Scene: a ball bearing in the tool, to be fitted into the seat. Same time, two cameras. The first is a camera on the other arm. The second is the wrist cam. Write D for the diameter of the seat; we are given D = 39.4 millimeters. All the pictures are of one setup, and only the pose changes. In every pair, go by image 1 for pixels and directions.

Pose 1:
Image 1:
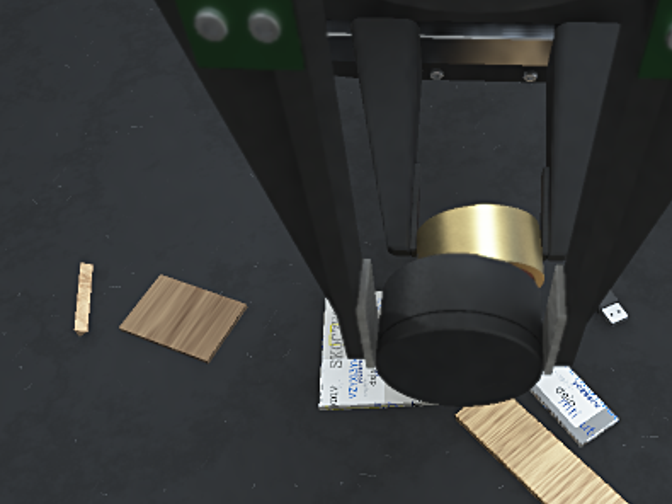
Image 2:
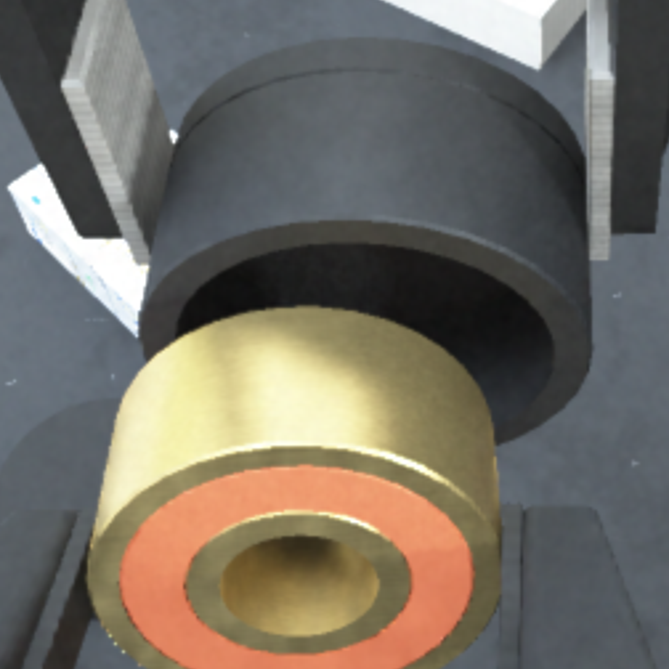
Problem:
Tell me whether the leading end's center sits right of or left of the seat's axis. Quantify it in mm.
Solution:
5.9 mm right
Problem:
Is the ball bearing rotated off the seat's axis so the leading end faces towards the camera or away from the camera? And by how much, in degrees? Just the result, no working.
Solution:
14° away

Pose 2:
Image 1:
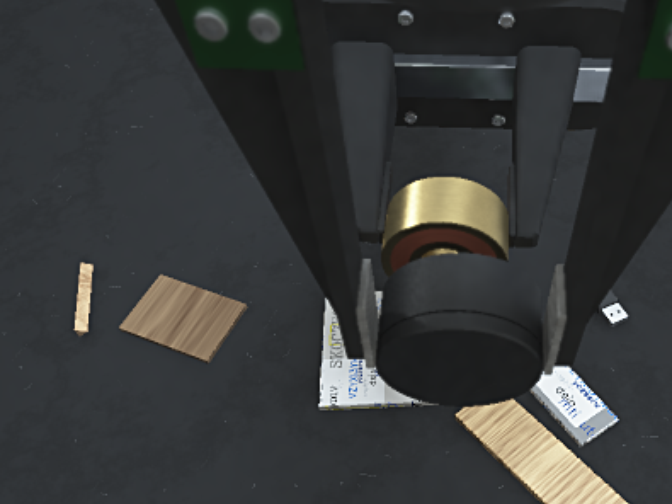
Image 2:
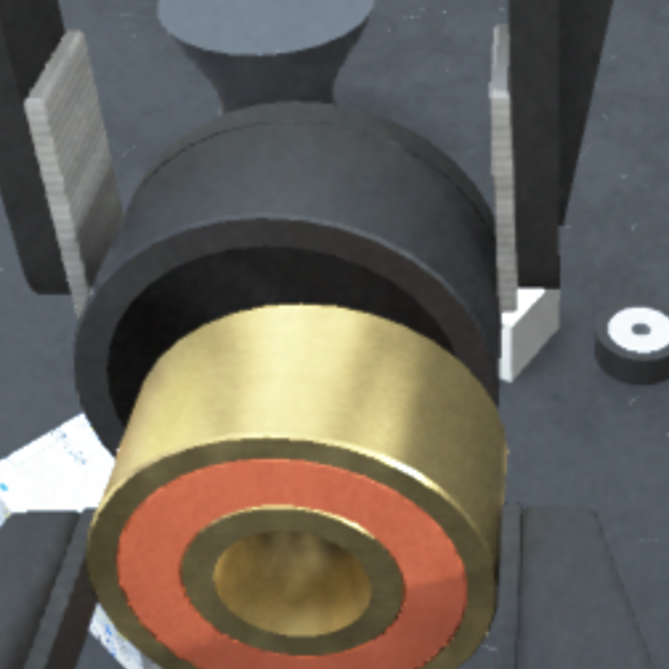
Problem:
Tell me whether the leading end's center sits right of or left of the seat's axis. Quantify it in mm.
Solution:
5.7 mm left
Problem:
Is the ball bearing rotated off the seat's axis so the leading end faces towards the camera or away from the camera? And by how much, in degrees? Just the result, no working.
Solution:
2° towards

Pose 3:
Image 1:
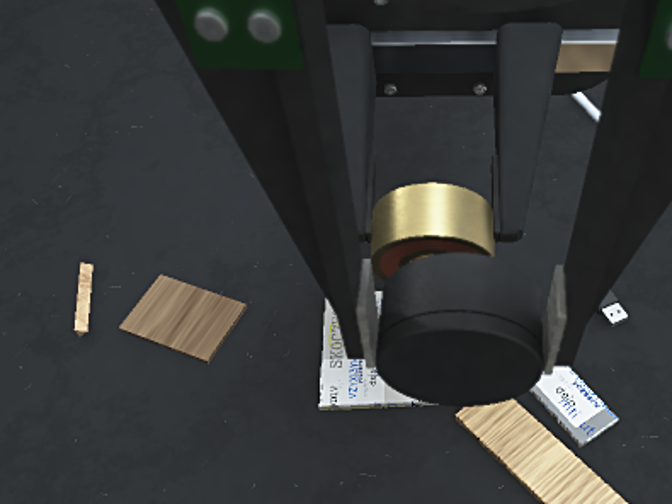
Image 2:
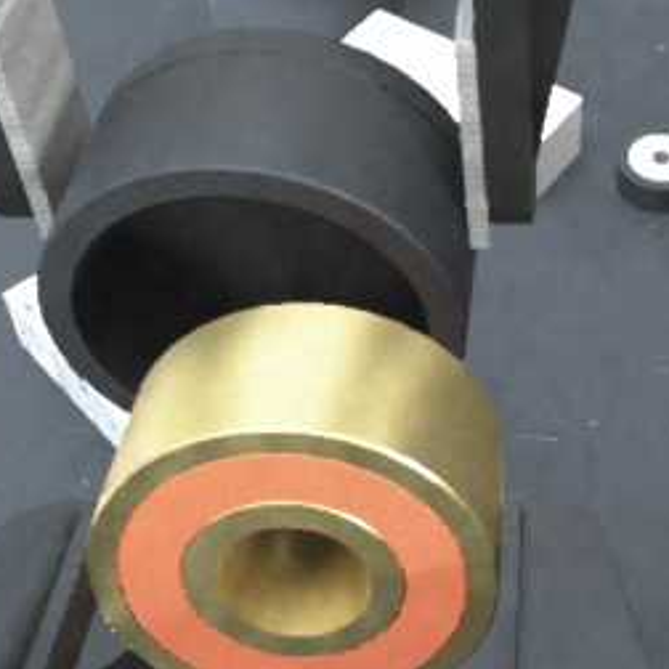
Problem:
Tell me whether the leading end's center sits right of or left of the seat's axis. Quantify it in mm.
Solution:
9.3 mm left
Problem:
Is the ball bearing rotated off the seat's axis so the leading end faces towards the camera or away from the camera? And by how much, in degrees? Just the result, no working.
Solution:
9° away
